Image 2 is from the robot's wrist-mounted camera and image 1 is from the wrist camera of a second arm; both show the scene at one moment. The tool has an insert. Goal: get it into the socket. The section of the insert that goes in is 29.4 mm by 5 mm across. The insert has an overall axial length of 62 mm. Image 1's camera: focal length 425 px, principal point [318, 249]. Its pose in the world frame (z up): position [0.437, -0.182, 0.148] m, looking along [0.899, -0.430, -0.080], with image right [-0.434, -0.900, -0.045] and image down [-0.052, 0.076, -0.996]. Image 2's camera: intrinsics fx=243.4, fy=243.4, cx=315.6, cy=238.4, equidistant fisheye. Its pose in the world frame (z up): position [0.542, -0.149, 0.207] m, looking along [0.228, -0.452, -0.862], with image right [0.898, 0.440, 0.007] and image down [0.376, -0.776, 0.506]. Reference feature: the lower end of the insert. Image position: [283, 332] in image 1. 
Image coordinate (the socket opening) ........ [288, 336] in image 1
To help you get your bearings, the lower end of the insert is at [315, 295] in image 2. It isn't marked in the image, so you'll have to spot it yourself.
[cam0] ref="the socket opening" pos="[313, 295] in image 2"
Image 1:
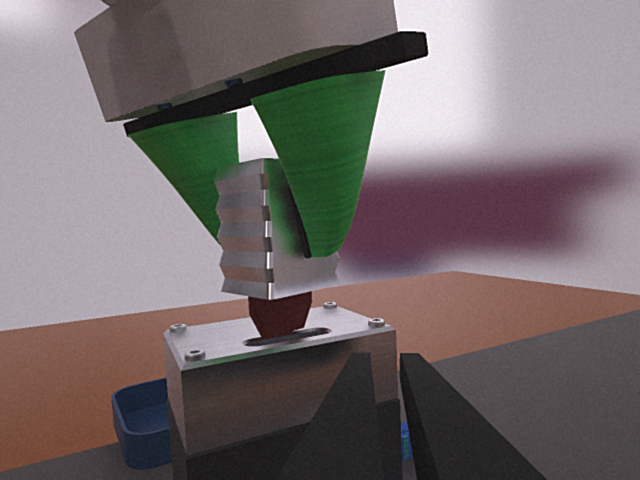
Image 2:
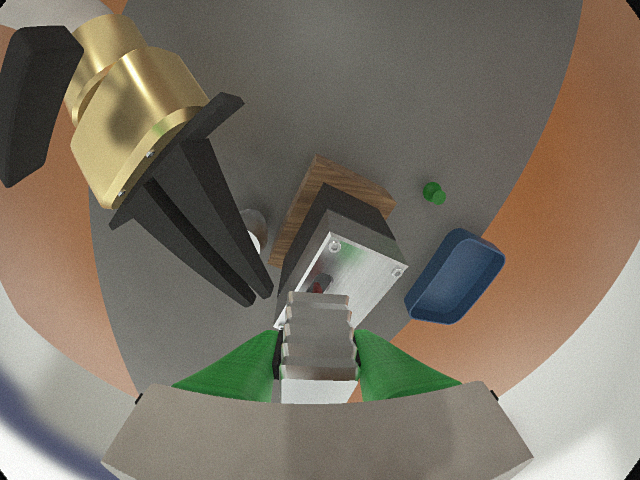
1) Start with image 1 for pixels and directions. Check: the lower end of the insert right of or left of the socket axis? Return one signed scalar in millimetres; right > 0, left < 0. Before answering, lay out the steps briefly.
Tip at [283, 332], socket at [288, 336]
Gap along the axis ≈ 1.9 mm
Pushed straight in, it lands at [284, 337]
Its miss has a component of 4.5 px left
Scale that way ≈ 2.66 px/mm
Offset = 4.5 / 2.66 = 1.7 mm
Answer: -1.7
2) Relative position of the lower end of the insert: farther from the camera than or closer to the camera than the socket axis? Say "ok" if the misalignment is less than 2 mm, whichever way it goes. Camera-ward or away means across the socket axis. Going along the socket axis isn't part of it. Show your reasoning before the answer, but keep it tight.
Image 1: tip at [283, 332], socket at [288, 336]
Image 2: tip at [315, 295], socket at [313, 295]
Let g be the gap along the axis, d the offset away from image 1's camera, and s the offset to the right in image 1
s ≈ -1.7 mm
In image 1 it looks 1.6 mm out along the axis: 0.96 g + 0.27 d = 1.6
In image 2 it looks 0.6 mm across the axis (right is positive): 0.69 d - 0.72 s = 0.6
Solving: g = 1.9 mm, d = -0.9 mm
Answer: ok
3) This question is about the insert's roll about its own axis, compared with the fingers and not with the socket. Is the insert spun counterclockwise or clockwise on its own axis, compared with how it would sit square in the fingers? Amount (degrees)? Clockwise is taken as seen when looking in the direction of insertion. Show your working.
Across its tip, its midline runs from [262, 338] to [303, 326]
Square in the fingers, that would run from [264, 339] to [300, 326]
So it's rolled about 7° clockwise
Answer: clockwise, 7°
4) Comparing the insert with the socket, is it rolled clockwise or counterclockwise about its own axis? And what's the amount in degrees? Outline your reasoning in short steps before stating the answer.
Across its tip, its midline runs from [262, 338] to [303, 326]
Matched to the socket, that would run from [258, 336] to [307, 328]
So it's rolled about 20° counterclockwise
Answer: counterclockwise, 20°
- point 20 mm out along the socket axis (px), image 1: [285, 284]
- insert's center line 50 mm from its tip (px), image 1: [276, 198]
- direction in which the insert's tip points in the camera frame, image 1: [0.05, 1.00, 0.08]
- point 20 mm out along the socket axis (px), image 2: [314, 320]
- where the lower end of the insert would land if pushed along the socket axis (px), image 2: [315, 292]
